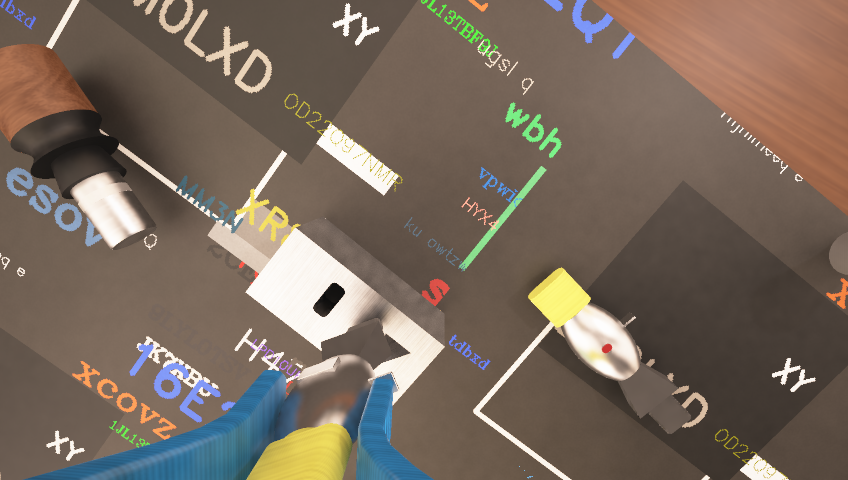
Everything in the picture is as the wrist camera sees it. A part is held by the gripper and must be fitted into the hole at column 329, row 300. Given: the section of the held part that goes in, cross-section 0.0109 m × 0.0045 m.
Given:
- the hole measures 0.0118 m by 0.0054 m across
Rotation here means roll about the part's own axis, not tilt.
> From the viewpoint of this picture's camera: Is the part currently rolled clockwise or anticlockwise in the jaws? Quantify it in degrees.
25 degrees anticlockwise

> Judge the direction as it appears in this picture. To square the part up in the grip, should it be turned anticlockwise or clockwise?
Clockwise

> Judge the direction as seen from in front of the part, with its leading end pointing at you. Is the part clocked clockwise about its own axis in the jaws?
Yes

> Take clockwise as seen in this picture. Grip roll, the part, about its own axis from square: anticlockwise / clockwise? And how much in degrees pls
25 degrees anticlockwise
